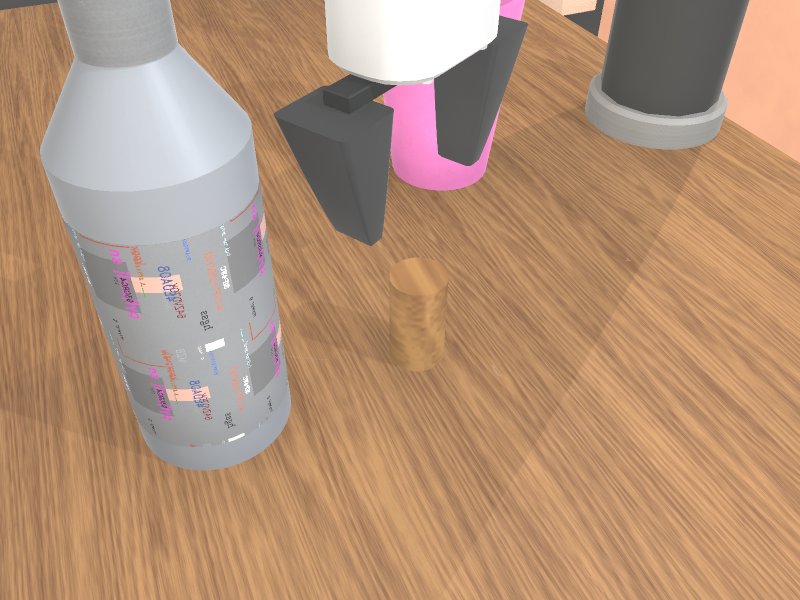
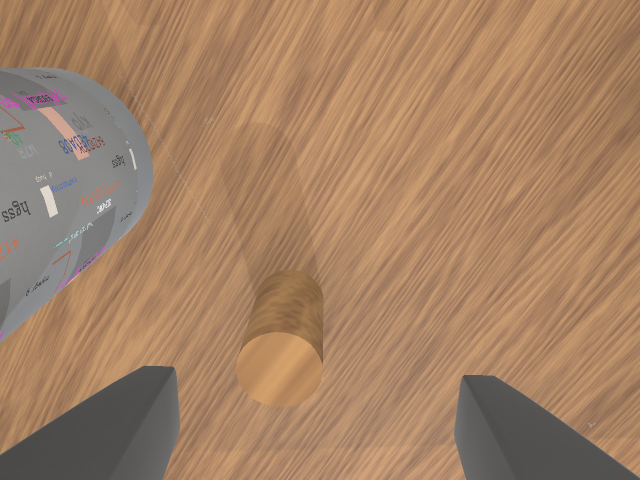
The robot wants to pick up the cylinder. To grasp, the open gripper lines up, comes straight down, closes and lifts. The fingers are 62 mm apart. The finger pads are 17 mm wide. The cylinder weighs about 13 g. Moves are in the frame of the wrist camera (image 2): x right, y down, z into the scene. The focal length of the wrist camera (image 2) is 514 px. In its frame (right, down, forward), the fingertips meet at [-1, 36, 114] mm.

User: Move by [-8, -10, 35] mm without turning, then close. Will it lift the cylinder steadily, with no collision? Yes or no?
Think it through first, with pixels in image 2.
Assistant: Open fingertips: [183, 327] and [396, 333]
Their height above the table: 38 mm
Way in: clear.
The fingers overlap it by 7 mm from their tips.
Width at the pads: 24 mm
Once gripped, the pads press on it about 5° from head-on.
Weight: about 13 g
Center of mass: [285, 331], 7 mm horizontally from the middle of where it's gripped
The pads can hold that.
Answer: Yes

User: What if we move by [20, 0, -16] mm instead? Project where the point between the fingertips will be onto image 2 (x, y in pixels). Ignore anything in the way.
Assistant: [420, 427]

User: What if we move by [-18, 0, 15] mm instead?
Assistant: [247, 383]
